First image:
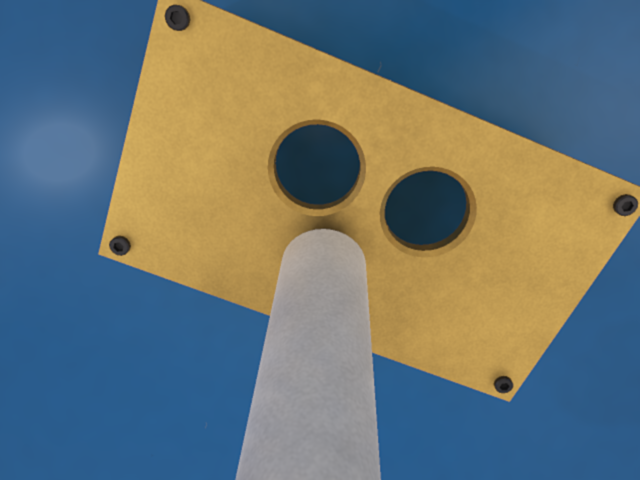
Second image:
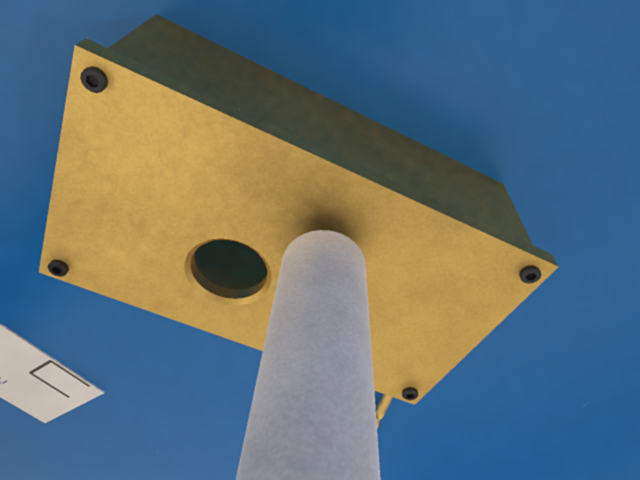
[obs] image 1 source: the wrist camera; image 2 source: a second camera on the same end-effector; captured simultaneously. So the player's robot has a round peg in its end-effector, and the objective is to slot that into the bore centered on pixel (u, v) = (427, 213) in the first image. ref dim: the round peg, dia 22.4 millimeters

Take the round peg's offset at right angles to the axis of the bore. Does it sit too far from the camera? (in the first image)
Yes.

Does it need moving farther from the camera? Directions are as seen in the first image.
No.

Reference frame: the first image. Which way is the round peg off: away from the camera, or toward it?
away

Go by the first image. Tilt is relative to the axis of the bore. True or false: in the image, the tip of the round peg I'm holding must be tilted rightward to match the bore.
False

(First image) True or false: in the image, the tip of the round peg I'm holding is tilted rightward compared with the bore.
True

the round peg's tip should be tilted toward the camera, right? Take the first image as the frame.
no

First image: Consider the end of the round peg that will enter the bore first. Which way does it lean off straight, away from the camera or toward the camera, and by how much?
Toward the camera, 7°

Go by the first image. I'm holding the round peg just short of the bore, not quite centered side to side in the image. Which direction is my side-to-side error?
Leftward.

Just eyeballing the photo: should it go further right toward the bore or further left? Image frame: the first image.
It should go further right.
